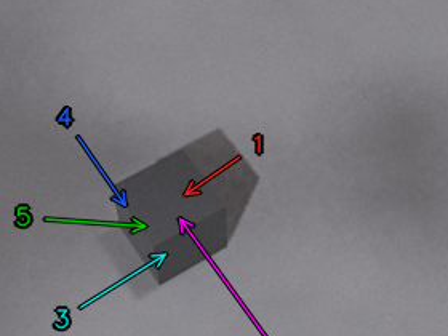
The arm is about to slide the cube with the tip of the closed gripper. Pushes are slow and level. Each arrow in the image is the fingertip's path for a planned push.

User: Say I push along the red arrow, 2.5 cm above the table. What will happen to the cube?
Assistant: It slides along with almost no turn.
